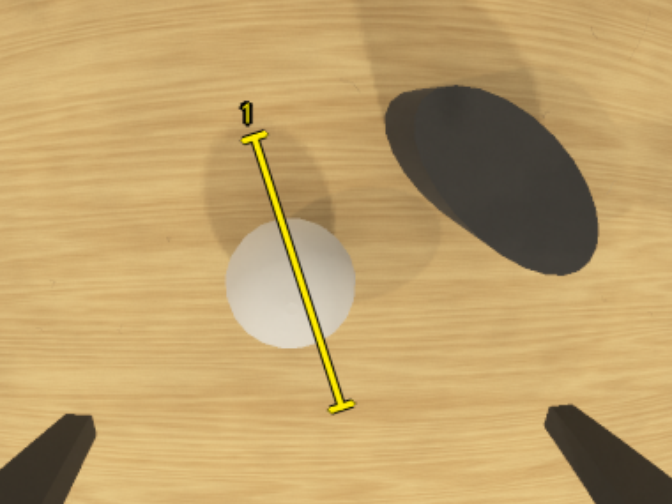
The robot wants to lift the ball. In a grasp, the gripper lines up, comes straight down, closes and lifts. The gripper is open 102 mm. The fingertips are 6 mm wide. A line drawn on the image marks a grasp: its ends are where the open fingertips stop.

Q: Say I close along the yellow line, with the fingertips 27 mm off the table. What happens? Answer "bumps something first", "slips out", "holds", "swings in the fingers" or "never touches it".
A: holds
